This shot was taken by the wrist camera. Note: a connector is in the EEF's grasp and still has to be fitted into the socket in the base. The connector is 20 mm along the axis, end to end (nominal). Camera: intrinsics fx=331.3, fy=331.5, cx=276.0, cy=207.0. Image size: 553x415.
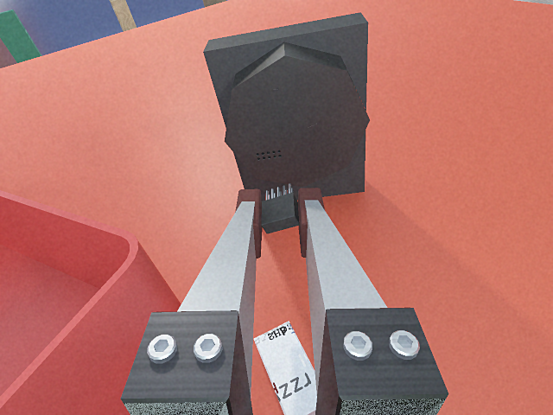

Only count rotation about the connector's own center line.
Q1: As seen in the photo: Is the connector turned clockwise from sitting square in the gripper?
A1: no
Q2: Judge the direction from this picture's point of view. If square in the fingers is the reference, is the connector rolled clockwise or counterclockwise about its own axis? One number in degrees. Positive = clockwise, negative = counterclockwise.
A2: -20.5
